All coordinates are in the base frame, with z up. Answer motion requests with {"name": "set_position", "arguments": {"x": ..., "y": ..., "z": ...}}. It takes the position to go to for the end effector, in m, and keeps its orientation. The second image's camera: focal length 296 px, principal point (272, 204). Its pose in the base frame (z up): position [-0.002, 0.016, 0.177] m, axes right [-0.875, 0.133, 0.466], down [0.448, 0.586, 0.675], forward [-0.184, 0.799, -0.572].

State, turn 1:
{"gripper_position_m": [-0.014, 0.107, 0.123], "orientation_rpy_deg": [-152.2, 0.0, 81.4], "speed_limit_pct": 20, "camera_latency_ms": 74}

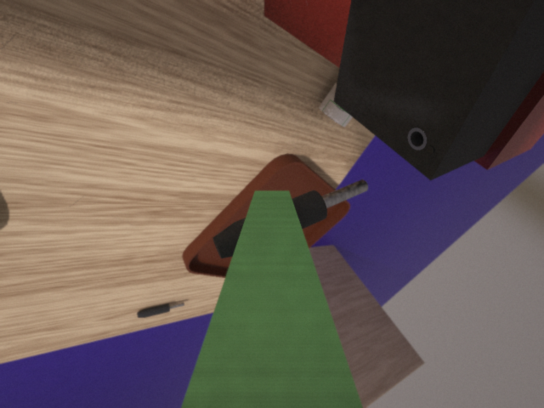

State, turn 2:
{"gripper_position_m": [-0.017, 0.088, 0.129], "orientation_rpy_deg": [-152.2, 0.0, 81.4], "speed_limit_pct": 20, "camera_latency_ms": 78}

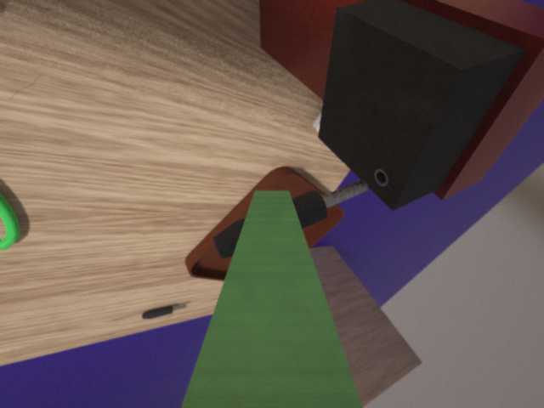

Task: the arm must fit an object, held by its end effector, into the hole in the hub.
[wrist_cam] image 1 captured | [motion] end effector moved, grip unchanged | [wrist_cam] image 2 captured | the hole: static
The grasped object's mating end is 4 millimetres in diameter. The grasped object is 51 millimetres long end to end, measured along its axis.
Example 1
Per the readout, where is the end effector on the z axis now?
0.129 m
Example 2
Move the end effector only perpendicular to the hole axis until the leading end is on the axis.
{"name": "set_position", "arguments": {"x": -0.017, "y": 0.088, "z": 0.129}}
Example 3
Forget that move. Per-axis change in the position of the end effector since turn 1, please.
[-0.003, -0.019, 0.006]
